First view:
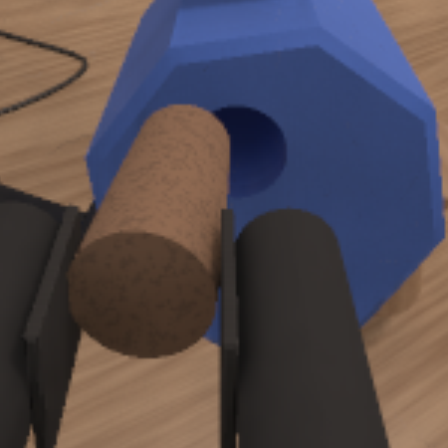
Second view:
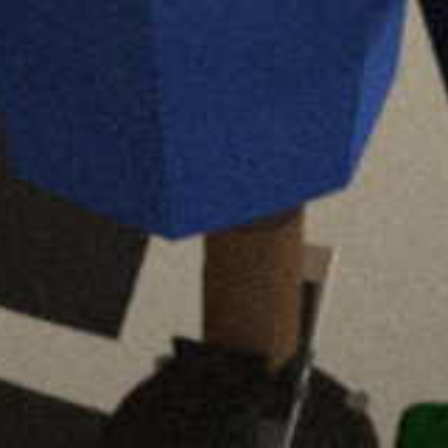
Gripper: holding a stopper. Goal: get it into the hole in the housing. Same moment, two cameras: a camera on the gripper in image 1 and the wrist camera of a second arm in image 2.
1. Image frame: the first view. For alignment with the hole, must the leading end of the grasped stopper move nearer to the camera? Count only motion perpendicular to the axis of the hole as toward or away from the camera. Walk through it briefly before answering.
The first view: tip at (183, 148), hole at (236, 152)
The second view: tip at (255, 197), hole at (243, 122)
Let g be the gap along the axis, d the offset away from the first view's camera, and s the offset to the right in the first view
s ≈ -6.7 mm
In the first view it looks -0.5 mm out along the axis: 0.39 g + 0.92 d + 0.06 s = -0.5
In the second view it looks 9.2 mm out along the axis: 0.65 g - 0.14 d - 0.74 s = 9.2
Solving: g = 6.0 mm, d = -2.6 mm
=> No
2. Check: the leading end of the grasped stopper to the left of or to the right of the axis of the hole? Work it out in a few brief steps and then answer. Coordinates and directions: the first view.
Tip at (183, 148), hole at (236, 152)
Gap along the axis ≈ 6.0 mm
Pushed straight in, it lands at (186, 130)
Its miss has a component of 51.8 px to the left
Scale that way ≈ 7.76 px/mm
Offset = 51.8 / 7.76 = 6.7 mm
=> Left
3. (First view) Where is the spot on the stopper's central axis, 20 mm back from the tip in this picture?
(162, 222)
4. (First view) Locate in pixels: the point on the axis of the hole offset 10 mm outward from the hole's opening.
(236, 185)
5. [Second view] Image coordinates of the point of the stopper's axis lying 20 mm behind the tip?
(251, 285)
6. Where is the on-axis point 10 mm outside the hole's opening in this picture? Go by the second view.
(243, 171)
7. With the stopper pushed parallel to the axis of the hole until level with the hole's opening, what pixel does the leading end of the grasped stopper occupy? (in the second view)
(255, 167)
